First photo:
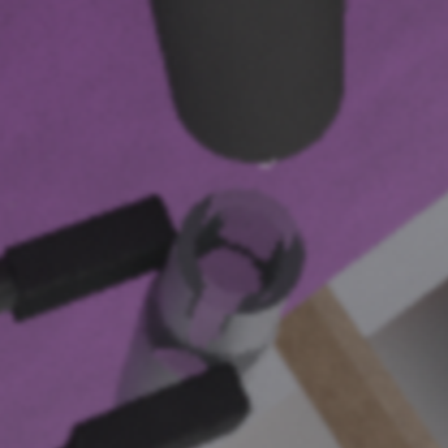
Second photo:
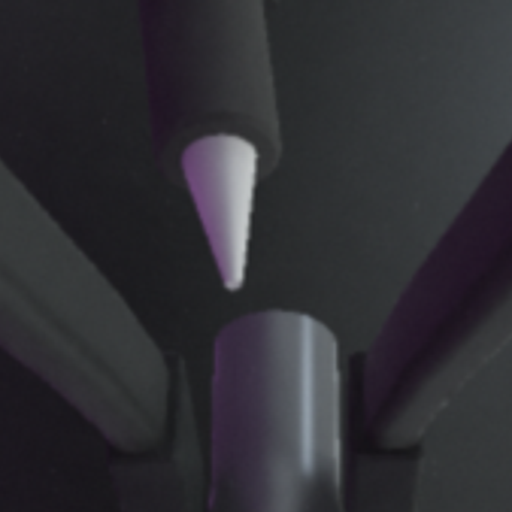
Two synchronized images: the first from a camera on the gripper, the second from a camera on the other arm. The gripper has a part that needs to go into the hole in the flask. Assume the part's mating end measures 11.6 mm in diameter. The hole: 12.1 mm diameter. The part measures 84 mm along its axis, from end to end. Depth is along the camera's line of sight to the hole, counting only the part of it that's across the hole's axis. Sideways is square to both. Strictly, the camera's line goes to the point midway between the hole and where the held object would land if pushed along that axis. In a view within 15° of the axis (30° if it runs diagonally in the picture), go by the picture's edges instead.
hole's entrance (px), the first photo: [240, 250]
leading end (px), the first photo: [265, 157]
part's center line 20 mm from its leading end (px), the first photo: [258, 92]
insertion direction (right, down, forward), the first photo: [-0.15, 0.42, 0.90]
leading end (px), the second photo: [233, 284]
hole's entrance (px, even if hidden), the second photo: [275, 349]
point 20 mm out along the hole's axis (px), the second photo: [276, 239]
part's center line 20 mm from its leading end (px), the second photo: [219, 170]
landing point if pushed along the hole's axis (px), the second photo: [231, 367]
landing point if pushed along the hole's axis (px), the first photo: [249, 194]
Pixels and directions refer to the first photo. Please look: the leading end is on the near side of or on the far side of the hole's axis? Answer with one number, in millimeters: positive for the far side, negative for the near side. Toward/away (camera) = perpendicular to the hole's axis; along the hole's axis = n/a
7.7
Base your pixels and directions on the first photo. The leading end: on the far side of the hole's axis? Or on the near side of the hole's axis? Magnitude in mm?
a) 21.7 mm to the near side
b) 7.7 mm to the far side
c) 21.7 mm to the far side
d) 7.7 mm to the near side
b
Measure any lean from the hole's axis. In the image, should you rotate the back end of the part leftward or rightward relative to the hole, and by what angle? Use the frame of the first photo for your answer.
Rightward, 11°
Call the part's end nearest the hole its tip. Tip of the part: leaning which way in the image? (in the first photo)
Right
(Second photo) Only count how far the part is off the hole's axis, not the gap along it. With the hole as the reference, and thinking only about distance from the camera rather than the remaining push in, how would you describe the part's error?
Further from the camera than the target
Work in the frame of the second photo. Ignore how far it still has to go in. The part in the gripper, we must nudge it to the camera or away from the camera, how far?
To the camera, 4.7 mm.
